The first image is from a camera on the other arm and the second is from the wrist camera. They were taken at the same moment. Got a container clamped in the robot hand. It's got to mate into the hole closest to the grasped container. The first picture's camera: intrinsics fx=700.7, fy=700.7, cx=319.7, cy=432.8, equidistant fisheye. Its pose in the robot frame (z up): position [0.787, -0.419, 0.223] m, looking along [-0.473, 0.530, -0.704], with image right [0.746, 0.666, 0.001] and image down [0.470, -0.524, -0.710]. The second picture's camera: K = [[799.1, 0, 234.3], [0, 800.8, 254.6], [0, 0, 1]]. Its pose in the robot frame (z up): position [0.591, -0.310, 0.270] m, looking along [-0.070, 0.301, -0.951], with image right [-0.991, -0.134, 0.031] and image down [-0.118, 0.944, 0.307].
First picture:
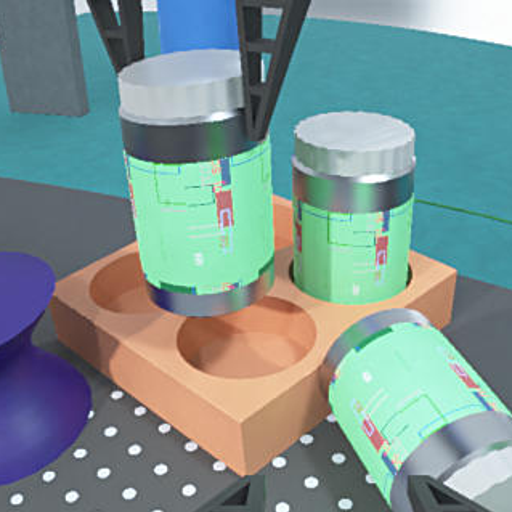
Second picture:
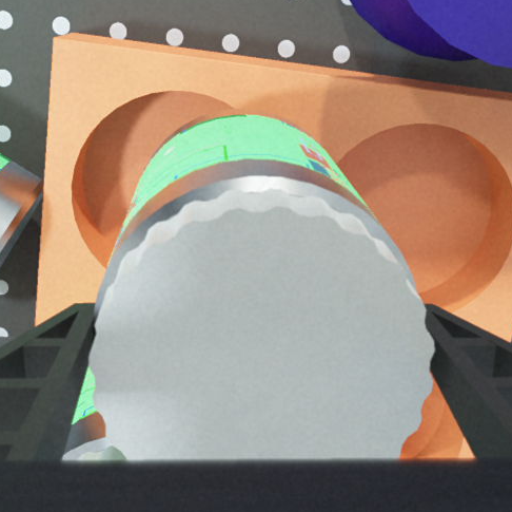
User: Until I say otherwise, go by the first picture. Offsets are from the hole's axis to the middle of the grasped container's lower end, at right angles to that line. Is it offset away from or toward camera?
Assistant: Away

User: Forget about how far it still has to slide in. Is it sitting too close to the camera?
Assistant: No

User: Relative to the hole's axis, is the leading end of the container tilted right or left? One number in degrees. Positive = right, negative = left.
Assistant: 0

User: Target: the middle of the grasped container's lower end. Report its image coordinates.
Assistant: (210, 283)

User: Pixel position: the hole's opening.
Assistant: (246, 333)

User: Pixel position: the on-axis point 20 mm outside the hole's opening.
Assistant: (243, 296)

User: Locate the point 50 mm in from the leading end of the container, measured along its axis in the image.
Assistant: (200, 181)

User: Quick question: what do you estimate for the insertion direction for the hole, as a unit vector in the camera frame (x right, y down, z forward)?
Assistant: [0.00, 0.71, 0.70]

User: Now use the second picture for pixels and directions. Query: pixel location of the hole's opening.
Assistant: (177, 197)

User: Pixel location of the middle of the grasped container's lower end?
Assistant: (239, 213)

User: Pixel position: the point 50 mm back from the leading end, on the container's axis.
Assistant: (248, 272)

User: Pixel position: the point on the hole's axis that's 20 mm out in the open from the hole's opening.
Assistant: (174, 215)

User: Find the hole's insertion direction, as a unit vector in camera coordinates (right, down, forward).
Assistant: [-0.03, -0.31, 0.95]

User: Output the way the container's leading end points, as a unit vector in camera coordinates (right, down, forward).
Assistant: [-0.03, -0.31, 0.95]

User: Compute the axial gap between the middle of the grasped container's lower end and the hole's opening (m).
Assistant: 0.0214 m

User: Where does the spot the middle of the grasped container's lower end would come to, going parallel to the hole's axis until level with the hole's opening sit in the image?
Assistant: (237, 194)

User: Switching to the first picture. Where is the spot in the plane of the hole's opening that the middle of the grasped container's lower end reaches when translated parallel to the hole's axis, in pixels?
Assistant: (215, 321)
